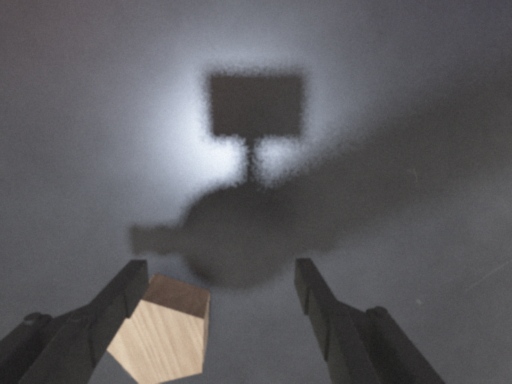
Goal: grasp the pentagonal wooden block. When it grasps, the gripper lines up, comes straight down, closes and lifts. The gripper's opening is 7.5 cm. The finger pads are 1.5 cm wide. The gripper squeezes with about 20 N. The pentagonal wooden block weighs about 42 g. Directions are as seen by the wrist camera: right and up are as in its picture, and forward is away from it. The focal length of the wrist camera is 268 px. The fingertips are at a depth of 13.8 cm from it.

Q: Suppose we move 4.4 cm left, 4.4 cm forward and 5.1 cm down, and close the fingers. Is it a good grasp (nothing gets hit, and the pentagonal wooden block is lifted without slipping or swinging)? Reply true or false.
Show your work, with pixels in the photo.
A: Open fingertips: (108, 328) and (220, 326)
Their height above the table: 0.5 cm
Way in: clear.
The fingers overlap it by 2.3 cm from their tips.
Width at the pads: 5.7 cm
Once gripped, the pads press on it about 20° from head-on.
Weight: about 42 g
Center of mass: (164, 328), 0.7 cm horizontally from the middle of where it's gripped
The pads can hold that.
Answer: true

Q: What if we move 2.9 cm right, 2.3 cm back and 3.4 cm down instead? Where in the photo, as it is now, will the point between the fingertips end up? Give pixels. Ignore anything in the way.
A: (283, 366)
